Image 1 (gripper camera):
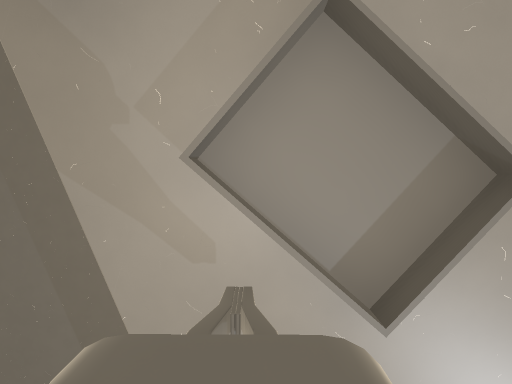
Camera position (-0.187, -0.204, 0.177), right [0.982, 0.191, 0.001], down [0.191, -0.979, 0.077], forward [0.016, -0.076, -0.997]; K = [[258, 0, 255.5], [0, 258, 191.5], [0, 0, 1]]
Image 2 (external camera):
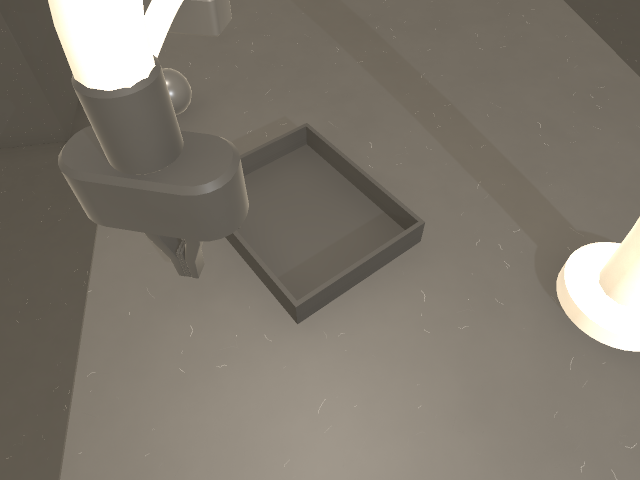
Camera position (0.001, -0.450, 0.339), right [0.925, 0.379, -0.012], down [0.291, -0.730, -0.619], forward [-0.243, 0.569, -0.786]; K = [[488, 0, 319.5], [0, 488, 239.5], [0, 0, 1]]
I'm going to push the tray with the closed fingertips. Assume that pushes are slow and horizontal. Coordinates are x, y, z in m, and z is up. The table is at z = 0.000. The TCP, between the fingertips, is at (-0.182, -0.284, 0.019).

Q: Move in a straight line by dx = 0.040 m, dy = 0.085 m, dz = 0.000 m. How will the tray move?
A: It slides, and turns clockwise by about 5° (seen from above).
